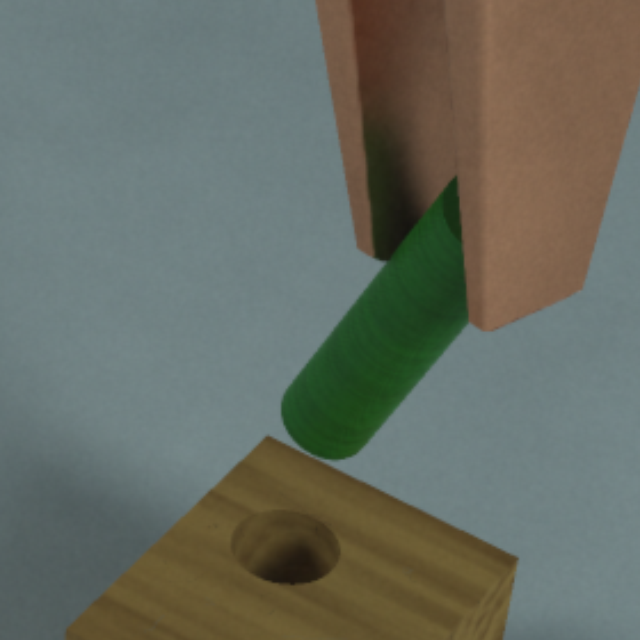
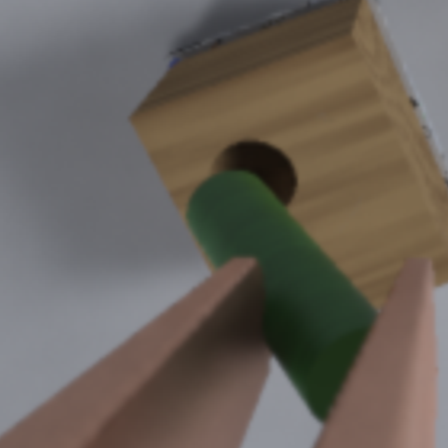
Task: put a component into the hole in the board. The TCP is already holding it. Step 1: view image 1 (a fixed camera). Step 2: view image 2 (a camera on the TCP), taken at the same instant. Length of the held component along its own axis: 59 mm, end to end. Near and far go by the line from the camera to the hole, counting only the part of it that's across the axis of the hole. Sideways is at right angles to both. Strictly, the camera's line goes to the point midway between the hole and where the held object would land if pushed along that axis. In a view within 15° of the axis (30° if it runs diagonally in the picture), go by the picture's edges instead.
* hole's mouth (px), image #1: [285, 546]
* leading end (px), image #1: [326, 416]
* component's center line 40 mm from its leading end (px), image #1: [435, 283]
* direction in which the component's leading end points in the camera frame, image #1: [-0.27, 0.45, 0.85]
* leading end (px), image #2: [229, 209]
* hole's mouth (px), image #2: [253, 180]
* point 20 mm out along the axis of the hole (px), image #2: [234, 225]
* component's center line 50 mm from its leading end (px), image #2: [334, 345]
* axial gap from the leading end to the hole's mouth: 23 mm
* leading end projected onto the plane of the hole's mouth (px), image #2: [251, 159]
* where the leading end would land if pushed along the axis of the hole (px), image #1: [308, 536]
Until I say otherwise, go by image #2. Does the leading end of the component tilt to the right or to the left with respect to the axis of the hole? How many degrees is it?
left, 22.4°
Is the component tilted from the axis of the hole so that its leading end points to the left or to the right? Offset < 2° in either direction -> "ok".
left
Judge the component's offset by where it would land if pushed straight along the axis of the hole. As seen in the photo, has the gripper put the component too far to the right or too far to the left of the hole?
It has put it too far to the left.
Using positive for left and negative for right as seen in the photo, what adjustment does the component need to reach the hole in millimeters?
-2 mm
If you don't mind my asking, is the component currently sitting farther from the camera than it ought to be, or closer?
closer
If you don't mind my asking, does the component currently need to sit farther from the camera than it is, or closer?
farther
